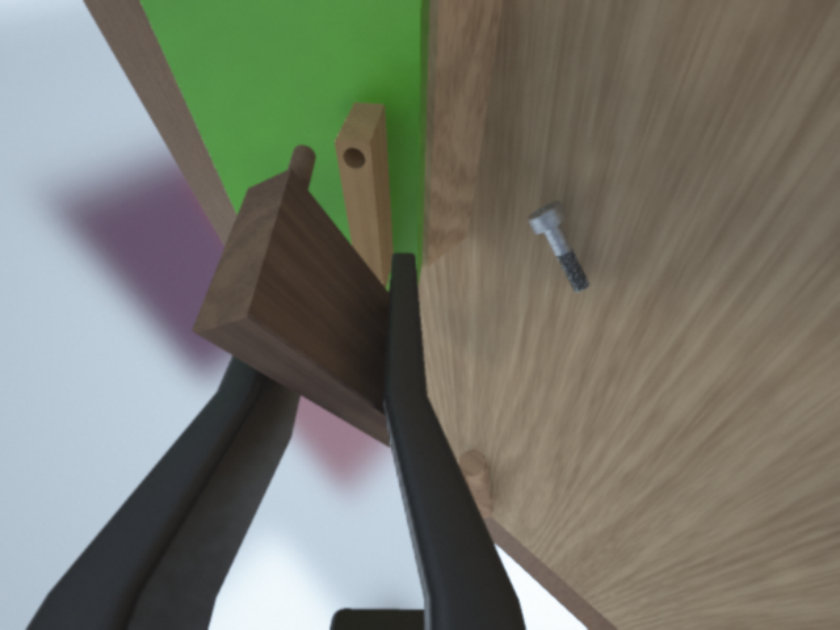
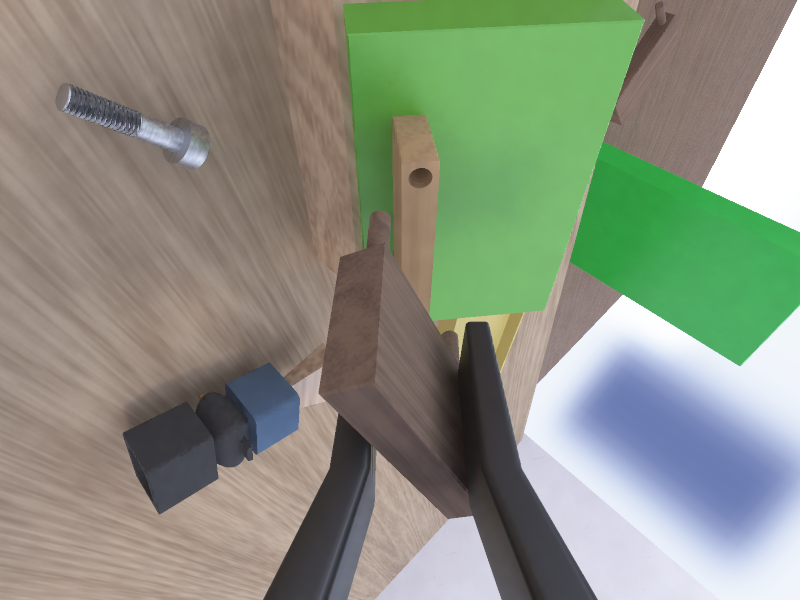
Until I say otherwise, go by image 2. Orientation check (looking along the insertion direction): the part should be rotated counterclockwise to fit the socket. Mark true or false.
False
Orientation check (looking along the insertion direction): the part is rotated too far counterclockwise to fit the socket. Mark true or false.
True
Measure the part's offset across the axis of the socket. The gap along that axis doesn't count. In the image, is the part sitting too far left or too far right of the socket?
Left
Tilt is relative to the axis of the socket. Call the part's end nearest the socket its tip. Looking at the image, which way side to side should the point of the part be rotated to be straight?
Left
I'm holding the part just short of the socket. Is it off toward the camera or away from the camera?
It's off away from the camera.
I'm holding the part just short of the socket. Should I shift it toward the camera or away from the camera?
I should shift it toward the camera.
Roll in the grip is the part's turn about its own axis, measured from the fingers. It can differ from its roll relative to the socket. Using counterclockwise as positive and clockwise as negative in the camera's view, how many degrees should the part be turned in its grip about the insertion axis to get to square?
-24.0°
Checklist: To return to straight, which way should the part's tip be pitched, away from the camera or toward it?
The tip should be pitched 3.1° toward the camera.
